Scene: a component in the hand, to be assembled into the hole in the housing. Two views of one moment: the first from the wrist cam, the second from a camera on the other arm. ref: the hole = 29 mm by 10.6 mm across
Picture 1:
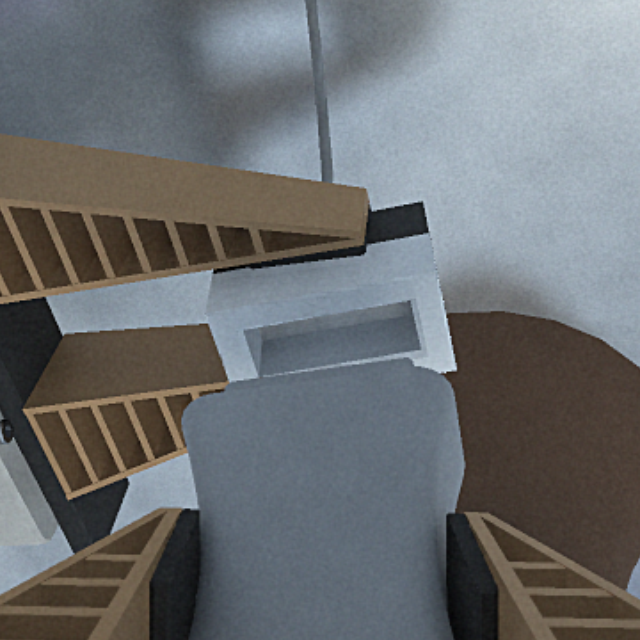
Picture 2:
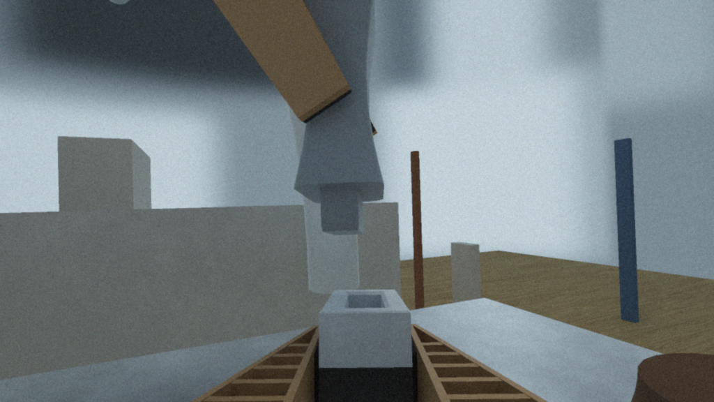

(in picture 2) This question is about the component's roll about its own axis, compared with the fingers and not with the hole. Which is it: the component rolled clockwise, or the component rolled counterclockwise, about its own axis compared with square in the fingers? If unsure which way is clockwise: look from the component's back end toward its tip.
counterclockwise

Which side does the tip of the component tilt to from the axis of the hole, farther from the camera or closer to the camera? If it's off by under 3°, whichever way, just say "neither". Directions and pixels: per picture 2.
neither

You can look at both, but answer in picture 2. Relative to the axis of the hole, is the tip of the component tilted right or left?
right

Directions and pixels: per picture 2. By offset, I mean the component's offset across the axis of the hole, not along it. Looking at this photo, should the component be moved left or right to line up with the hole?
It should be moved right.

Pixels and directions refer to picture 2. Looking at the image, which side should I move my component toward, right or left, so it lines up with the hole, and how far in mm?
Right, 5 mm

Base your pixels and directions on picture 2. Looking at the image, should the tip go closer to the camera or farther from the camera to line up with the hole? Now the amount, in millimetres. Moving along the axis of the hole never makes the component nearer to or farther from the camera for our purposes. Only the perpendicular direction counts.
0 mm
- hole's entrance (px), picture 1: [332, 343]
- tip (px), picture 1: [323, 393]
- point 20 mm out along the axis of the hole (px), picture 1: [333, 425]
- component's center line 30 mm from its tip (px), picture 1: [324, 554]
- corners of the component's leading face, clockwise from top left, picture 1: [230, 381], [407, 357], [416, 405], [244, 427]
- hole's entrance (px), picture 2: [364, 298]
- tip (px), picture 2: [345, 233]
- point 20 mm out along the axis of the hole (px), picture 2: [363, 228]
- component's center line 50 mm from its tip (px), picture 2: [339, 70]
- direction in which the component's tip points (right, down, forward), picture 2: [0.04, 0.99, -0.13]
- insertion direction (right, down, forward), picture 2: [0.01, 0.99, -0.12]
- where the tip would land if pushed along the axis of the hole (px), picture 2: [346, 298]
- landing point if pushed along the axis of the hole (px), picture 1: [323, 319]

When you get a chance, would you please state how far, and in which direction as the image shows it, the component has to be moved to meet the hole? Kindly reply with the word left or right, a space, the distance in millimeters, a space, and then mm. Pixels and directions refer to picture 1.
right 1 mm

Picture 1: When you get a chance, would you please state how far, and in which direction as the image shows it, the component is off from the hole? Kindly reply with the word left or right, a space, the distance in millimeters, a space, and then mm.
left 1 mm
